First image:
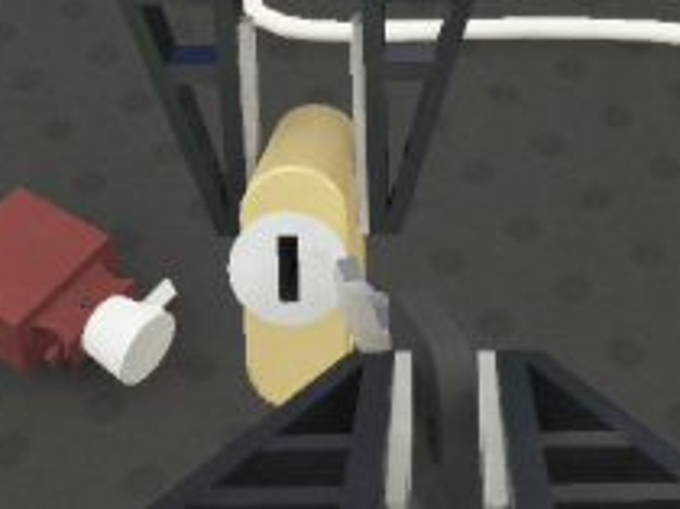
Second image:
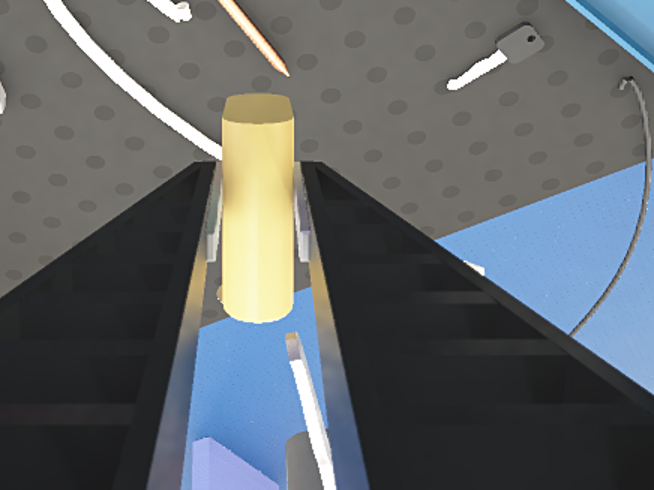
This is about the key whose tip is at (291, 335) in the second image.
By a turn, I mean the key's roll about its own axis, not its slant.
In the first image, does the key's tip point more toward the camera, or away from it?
away
